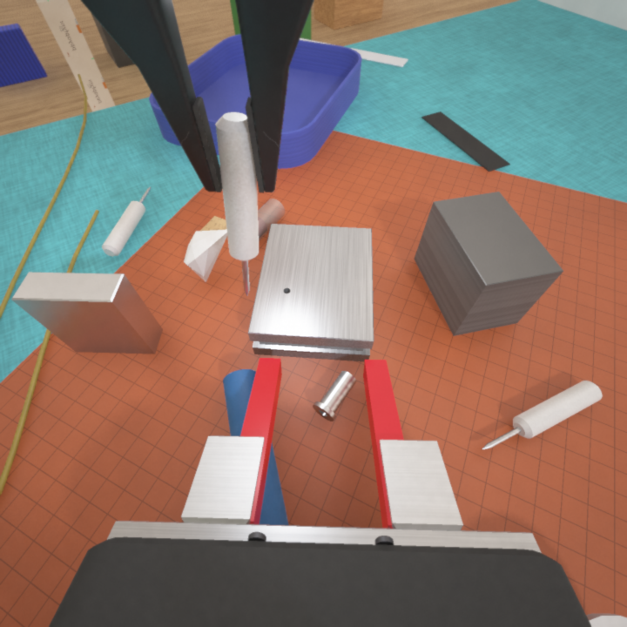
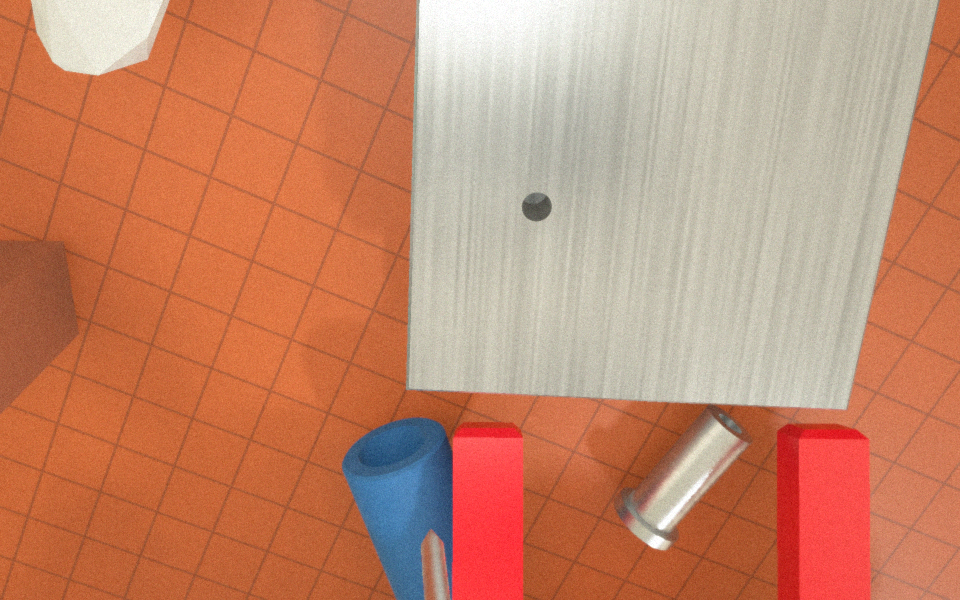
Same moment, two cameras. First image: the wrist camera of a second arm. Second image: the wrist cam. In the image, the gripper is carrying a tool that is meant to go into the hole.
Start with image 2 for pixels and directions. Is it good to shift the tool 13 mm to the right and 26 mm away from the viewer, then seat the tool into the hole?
No. That move goes the wrong way. Swing the tool's back end 6° to the left and 8° away from the viewer, pivoting on its leading end. Move the tool 13 mm to the right and 26 mm toward the viewer. Then push it straight in.
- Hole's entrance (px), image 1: (286, 290)
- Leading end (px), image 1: (247, 295)
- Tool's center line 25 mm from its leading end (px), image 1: (243, 244)
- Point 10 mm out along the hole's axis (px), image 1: (285, 278)
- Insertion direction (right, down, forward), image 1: [0.01, 0.56, 0.83]
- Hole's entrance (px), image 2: (536, 206)
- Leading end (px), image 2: (430, 530)
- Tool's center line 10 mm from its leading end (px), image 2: (435, 581)
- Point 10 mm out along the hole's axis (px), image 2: (541, 231)
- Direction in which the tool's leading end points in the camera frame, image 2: [-0.10, -0.23, 0.97]
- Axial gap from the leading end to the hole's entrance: 30 mm
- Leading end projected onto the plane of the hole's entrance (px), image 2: (441, 395)
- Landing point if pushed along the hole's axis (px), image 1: (257, 334)
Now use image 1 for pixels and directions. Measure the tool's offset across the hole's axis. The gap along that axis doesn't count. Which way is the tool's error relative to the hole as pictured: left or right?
Left
